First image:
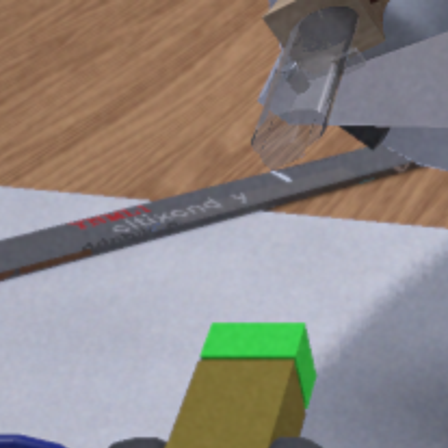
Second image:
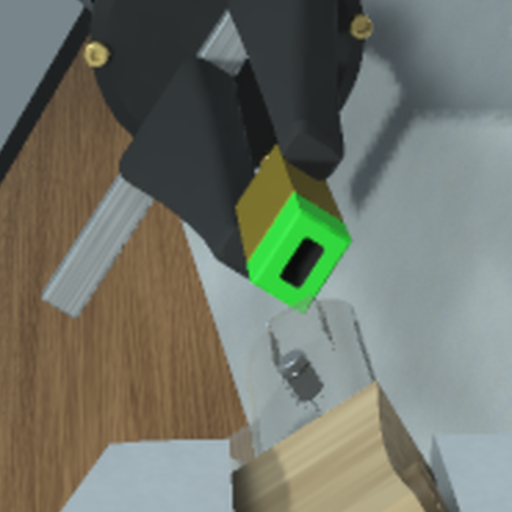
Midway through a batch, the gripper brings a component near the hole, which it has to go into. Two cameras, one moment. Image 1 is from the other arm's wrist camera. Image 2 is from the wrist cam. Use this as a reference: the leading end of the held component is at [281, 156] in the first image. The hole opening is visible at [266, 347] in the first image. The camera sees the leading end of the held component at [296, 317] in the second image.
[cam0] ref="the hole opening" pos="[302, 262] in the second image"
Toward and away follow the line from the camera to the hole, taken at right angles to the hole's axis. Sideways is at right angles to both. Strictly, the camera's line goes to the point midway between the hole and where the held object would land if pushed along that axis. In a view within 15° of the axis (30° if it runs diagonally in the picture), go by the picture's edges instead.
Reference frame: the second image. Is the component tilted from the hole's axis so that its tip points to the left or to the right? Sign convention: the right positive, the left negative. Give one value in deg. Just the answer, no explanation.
1
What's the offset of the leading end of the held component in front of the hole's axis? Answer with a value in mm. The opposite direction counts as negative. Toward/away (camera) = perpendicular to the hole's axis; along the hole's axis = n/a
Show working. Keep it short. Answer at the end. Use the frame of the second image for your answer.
The second image: tip at [296, 317], hole at [302, 262]
The first image: tip at [281, 156], hole at [266, 347]
Let g be the gap along the axis, d the offset away from the second image's camera, and s the offset to the right in the second image
s ≈ -2.2 mm
In the second image it looks 4.4 mm out along the axis: 0.37 g + 0.93 d + 0.02 s = 4.4
In the first image it looks 22.5 mm out along the axis: 0.65 g - 0.33 d - 0.69 s = 22.5
Solving: g = 28.9 mm, d = -6.7 mm
Final answer: 6.7
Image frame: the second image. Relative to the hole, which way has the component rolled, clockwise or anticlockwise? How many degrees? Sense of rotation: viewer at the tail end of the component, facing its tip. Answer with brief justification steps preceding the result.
Across its tip, its midline runs from [272, 332] to [319, 302]
Matched to the hole, that would run from [280, 340] to [311, 294]
So it's rolled about 26° clockwise
Final answer: clockwise, 26°
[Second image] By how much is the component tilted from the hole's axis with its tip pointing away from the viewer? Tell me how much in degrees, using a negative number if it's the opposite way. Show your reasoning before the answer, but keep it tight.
Tip at [296, 317]
30 mm back along its center line: [330, 483]
If it were straight, that would be at [343, 490]
The difference has a component of 10.9 px toward the viewer
At about 13.76 px/mm, that's 10.9 / 13.76 = 0.8 mm
Its tail end leans asin(0.8 / 30) = 2° that way, so its tip points away from the viewer
Final answer: 2
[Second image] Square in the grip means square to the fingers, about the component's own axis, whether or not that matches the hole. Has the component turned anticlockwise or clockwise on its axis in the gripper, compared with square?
anticlockwise
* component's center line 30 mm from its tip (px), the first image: [322, 34]
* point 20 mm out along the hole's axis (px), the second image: [325, 336]
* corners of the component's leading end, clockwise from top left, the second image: [265, 321], [313, 291], [326, 313], [279, 342]
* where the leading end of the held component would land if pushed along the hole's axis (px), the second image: [267, 213]
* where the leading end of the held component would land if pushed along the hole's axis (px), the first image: [229, 298]
